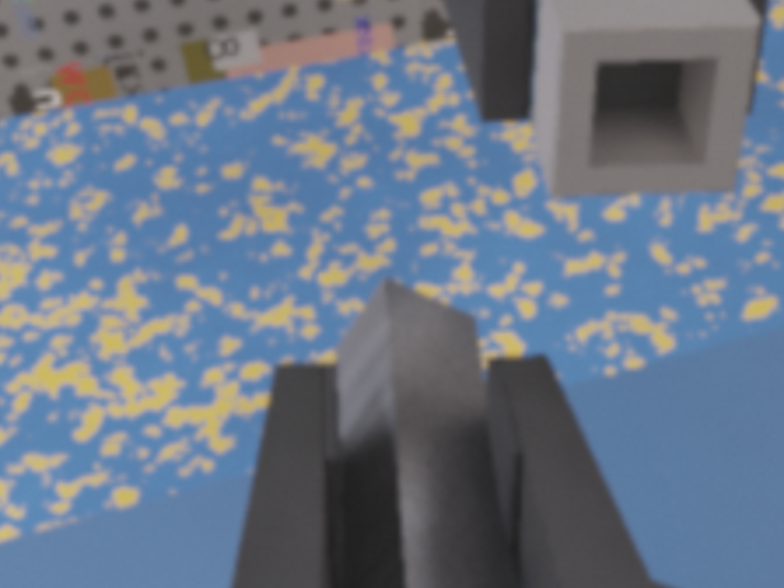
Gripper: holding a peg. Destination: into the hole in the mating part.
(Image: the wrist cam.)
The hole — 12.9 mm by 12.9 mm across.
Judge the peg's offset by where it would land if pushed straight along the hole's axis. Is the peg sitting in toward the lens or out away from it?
out
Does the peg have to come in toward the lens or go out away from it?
in
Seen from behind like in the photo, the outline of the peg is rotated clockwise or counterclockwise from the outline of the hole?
clockwise
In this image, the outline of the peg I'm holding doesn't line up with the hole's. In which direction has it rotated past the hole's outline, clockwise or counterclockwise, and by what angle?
Clockwise, 30°.
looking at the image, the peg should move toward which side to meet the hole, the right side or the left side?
the right side
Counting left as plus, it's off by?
31.4 mm
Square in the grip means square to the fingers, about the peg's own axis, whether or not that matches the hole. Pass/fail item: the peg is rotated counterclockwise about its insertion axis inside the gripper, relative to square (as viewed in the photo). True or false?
False
